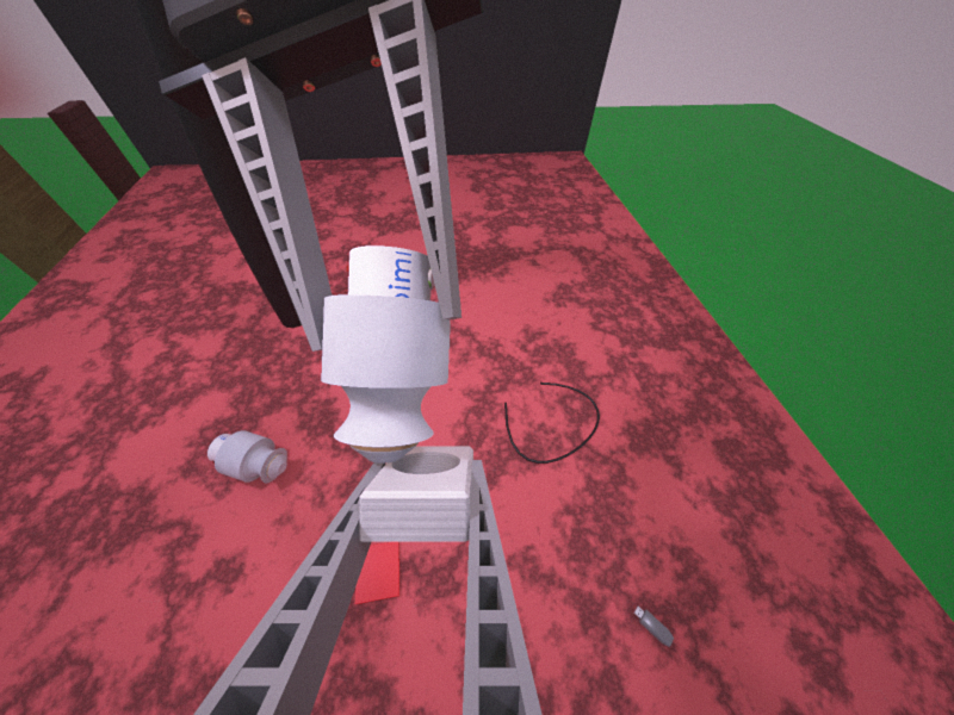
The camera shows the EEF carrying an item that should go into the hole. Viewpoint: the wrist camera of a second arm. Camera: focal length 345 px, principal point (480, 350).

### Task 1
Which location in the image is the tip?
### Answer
(384, 457)

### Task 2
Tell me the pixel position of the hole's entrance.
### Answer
(426, 461)

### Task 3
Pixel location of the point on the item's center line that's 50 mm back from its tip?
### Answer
(389, 339)

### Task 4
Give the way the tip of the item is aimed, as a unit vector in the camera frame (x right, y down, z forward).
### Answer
[-0.04, 1.00, 0.01]

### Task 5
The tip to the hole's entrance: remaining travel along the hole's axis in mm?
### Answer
2 mm

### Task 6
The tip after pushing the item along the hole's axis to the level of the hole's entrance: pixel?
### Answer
(384, 461)

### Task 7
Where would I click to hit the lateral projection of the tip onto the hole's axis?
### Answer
(426, 458)

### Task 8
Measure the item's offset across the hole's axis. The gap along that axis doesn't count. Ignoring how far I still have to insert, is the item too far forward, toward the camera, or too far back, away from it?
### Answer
It's too far back.

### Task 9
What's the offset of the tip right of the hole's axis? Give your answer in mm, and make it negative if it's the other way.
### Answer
-17

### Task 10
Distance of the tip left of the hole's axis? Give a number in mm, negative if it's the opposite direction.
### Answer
17

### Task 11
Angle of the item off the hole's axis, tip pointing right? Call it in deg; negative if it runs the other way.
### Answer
-2.2

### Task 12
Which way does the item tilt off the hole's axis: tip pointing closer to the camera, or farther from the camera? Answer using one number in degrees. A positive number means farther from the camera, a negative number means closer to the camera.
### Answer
0.8
